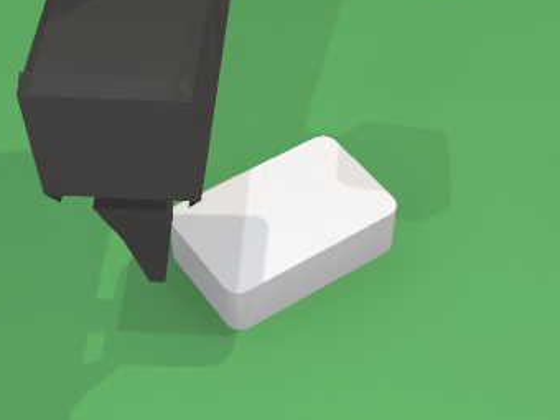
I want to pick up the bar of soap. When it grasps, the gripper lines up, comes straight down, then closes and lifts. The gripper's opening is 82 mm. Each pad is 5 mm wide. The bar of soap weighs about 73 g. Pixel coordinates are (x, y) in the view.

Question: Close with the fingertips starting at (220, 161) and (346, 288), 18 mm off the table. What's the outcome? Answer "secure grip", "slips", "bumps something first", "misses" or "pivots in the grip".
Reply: secure grip
